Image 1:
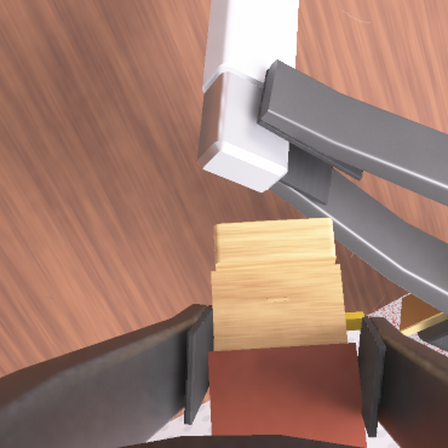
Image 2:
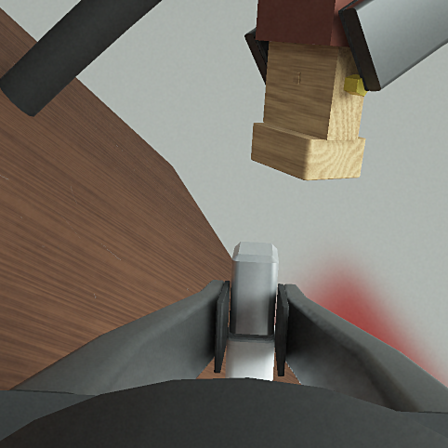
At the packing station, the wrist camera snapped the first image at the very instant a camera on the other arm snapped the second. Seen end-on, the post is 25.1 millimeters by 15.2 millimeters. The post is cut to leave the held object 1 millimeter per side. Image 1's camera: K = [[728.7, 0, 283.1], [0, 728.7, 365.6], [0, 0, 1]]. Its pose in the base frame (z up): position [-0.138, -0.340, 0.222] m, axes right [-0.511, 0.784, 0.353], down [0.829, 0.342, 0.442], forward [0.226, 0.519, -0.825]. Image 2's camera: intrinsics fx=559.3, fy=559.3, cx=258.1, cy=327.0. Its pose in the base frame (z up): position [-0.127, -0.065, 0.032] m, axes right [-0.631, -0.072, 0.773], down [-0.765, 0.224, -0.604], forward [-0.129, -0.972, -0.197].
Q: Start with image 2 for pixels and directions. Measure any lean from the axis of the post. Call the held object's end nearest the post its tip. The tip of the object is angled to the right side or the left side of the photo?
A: It is angled to the left side.

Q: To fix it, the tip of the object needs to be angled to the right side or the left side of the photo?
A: It needs to be angled to the right side.

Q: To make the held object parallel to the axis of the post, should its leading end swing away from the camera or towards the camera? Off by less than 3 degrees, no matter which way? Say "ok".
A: Towards

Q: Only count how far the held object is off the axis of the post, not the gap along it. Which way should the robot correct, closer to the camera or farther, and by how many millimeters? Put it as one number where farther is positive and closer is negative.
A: +4 mm

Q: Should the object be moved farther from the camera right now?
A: Yes

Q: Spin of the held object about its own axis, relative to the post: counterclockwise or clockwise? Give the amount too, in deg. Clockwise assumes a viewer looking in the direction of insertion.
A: Counterclockwise, 32 degrees

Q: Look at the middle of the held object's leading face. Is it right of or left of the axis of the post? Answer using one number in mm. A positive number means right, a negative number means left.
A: 14

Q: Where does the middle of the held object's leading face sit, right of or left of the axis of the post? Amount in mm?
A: Right, 14 mm

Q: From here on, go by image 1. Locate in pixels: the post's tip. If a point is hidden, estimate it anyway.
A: (241, 172)

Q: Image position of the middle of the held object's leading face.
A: (272, 238)

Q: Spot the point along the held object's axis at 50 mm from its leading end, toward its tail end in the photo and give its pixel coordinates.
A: (285, 414)

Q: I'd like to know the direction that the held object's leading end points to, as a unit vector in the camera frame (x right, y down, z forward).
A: [-0.07, -0.95, 0.29]

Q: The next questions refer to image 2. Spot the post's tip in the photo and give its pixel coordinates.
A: (255, 248)

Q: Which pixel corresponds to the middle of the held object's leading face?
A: (303, 168)

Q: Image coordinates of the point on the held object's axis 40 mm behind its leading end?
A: (319, 25)

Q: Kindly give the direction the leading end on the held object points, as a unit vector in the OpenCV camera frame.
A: [-0.08, 0.89, 0.45]

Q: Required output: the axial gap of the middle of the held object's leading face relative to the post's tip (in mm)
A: 27 mm

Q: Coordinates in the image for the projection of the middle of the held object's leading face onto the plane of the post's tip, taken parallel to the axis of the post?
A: (296, 252)

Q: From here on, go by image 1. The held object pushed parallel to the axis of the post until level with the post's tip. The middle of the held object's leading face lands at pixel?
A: (277, 155)

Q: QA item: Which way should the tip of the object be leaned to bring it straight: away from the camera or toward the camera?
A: The tip should be leaned 2° away from the camera.

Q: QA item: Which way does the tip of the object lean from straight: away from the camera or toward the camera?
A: The tip leans 2° toward the camera.
